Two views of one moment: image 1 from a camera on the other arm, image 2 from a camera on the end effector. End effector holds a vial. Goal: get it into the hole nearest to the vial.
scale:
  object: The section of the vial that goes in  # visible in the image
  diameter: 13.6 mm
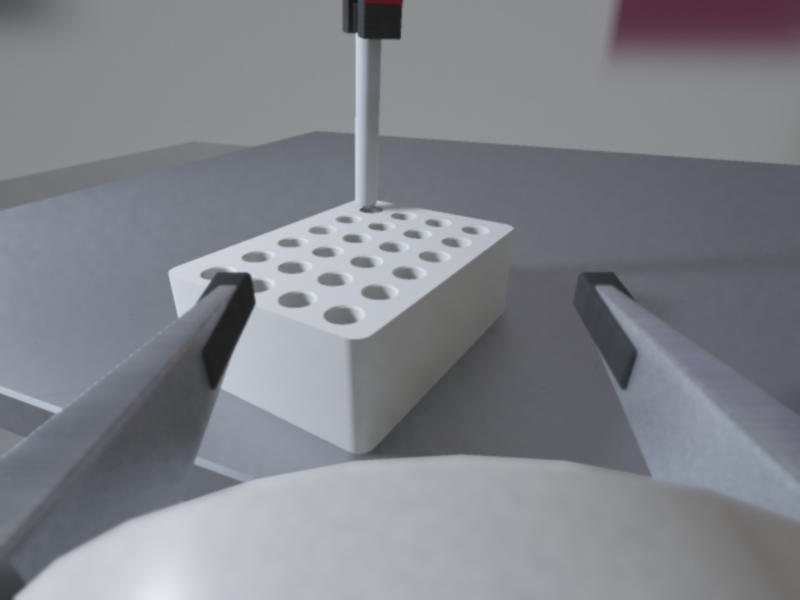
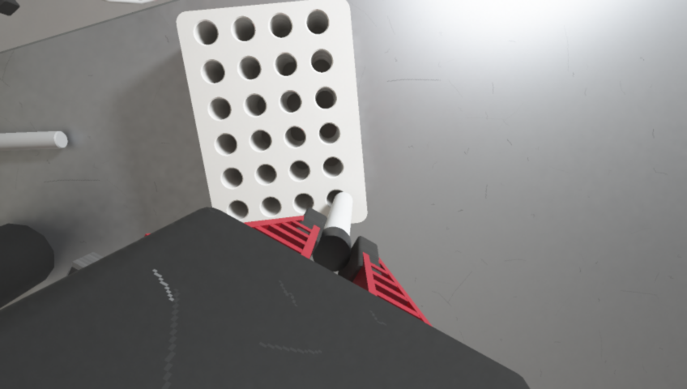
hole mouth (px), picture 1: (371, 209)
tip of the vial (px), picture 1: (366, 203)
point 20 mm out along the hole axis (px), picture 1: (371, 178)
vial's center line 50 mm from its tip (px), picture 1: (367, 122)
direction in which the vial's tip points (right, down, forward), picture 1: [-0.05, 0.84, 0.54]
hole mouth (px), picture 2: (336, 199)
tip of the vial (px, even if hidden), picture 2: (343, 201)
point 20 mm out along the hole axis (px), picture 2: (337, 207)
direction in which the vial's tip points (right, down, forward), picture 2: [0.05, -0.18, 0.98]
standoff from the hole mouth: 3 mm
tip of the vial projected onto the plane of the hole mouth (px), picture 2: (343, 200)
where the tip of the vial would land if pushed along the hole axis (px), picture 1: (366, 208)
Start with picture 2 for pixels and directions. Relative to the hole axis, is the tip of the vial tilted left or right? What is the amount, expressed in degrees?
right, 5 degrees
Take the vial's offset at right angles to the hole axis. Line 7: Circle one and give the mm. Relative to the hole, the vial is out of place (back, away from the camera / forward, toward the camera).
Back, away from the camera, 1 mm
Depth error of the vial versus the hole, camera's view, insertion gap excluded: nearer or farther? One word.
farther
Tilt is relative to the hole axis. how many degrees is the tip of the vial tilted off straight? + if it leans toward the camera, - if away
-4°
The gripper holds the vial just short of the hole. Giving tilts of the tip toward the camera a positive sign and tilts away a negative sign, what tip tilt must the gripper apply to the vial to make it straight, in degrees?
+4°
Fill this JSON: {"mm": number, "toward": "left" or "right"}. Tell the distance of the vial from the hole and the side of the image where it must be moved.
{"mm": 5, "toward": "left"}
